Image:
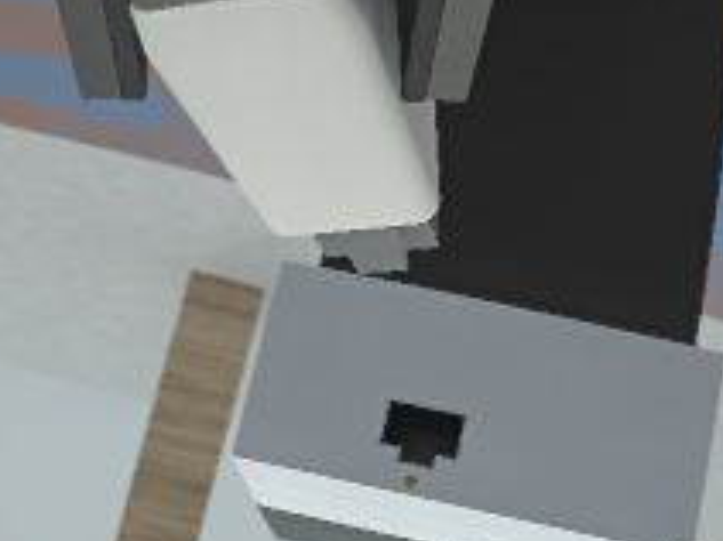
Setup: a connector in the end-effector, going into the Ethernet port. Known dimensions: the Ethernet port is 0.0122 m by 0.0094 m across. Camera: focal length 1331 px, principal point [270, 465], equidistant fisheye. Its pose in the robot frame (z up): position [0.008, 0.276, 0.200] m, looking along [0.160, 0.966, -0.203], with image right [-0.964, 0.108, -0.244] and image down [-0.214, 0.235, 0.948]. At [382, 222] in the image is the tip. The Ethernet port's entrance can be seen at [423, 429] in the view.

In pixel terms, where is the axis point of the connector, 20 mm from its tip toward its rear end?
[339, 136]
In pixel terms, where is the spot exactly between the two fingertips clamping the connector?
[273, 36]
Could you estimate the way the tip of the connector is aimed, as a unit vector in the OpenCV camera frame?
[0.26, 0.21, 0.94]
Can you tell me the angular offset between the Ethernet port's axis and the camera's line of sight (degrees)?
15
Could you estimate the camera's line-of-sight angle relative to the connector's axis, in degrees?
25
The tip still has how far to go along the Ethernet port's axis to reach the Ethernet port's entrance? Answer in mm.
78.5 mm
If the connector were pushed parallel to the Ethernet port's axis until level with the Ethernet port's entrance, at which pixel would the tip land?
[396, 425]
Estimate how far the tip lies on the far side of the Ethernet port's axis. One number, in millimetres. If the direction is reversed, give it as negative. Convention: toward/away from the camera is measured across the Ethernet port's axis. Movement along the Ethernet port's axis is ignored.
0.8
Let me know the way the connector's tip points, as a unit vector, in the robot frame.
[-0.15, 0.99, -0.05]
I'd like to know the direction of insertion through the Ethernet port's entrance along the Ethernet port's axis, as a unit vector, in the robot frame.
[0.00, 1.00, 0.00]
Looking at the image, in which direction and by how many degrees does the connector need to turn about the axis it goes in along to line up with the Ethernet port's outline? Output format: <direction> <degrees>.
clockwise 14
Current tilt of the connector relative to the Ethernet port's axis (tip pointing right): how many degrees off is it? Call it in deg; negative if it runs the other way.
9
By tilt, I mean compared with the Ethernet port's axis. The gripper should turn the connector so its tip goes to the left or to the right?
So the tip goes to the left.
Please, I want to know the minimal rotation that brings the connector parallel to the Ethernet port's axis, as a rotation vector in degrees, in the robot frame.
[3, 0, -9]
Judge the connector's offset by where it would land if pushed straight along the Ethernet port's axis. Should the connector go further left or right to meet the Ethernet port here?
right
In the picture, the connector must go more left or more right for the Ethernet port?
More right
